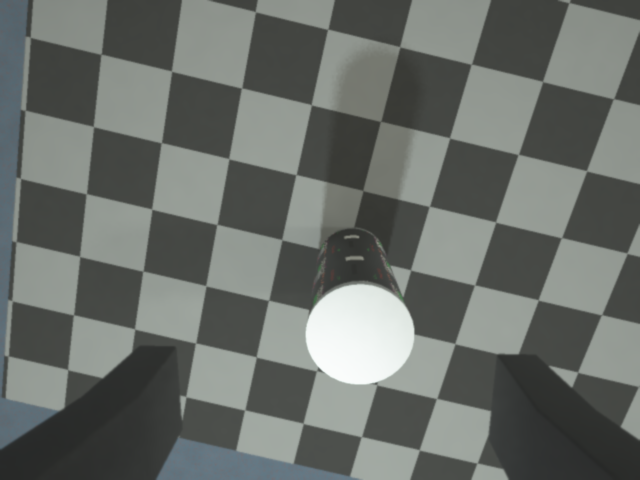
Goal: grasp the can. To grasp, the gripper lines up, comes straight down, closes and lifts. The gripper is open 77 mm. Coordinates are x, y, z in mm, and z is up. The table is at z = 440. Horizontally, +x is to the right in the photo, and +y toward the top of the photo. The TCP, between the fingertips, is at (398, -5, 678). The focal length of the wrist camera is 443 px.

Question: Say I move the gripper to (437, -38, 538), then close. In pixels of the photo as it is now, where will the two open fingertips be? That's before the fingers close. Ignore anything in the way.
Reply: (335, 305) and (472, 307)

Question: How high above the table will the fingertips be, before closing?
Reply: 98 mm

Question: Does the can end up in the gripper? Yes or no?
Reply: No
